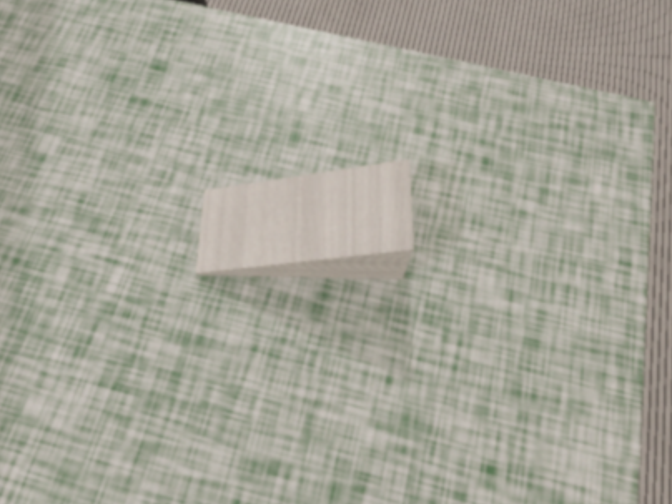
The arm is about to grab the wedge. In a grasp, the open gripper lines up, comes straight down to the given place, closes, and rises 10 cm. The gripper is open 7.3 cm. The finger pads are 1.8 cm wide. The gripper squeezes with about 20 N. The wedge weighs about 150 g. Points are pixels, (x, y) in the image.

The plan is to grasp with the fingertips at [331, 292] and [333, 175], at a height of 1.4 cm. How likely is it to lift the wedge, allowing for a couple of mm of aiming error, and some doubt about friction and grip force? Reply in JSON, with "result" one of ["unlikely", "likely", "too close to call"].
{"result": "likely"}
